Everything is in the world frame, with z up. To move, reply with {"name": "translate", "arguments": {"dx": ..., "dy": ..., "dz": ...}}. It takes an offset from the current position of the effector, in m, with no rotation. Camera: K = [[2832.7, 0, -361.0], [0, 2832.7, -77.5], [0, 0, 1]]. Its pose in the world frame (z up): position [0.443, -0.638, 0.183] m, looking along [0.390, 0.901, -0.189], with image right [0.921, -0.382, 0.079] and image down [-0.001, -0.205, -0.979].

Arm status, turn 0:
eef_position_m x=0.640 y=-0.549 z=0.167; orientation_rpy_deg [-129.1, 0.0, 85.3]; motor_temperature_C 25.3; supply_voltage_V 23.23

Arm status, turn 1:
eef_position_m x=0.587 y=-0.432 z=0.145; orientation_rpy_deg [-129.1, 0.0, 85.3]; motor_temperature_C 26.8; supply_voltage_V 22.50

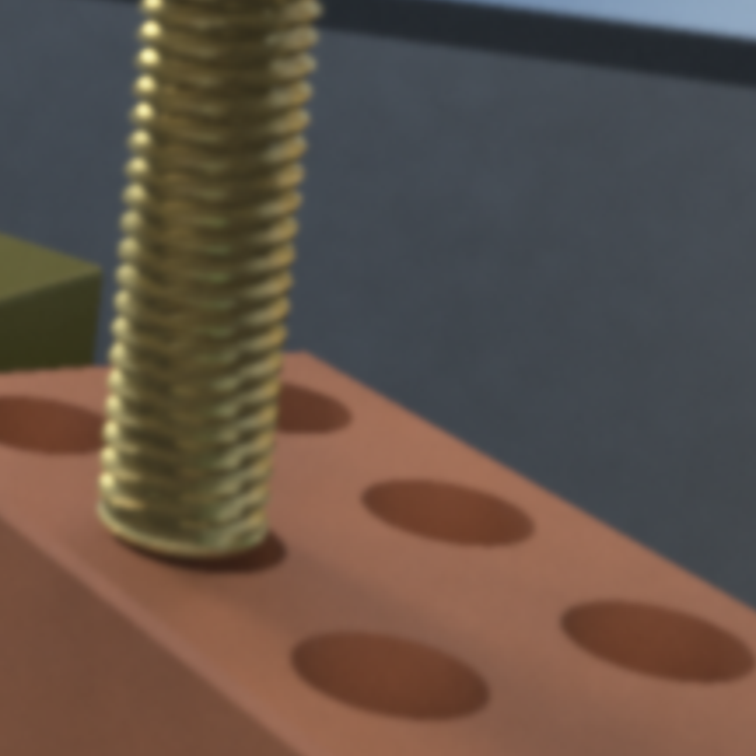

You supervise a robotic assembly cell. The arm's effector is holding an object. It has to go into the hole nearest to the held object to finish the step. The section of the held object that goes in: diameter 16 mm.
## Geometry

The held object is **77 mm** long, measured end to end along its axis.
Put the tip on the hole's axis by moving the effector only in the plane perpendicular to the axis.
{"name": "translate", "arguments": {"dx": 0.001, "dy": -0.002, "dz": 0.000}}

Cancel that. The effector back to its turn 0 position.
{"name": "translate", "arguments": {"dx": 0.053, "dy": -0.117, "dz": 0.022}}

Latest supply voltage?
22.50 V

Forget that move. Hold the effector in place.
{"name": "translate", "arguments": {"dx": 0.000, "dy": 0.000, "dz": 0.000}}
